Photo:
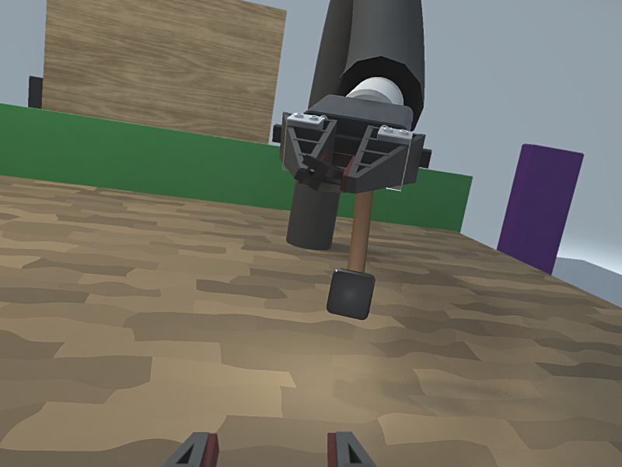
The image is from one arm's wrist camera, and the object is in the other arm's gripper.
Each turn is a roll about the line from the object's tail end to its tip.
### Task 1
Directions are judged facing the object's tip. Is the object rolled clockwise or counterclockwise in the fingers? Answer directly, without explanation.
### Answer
clockwise
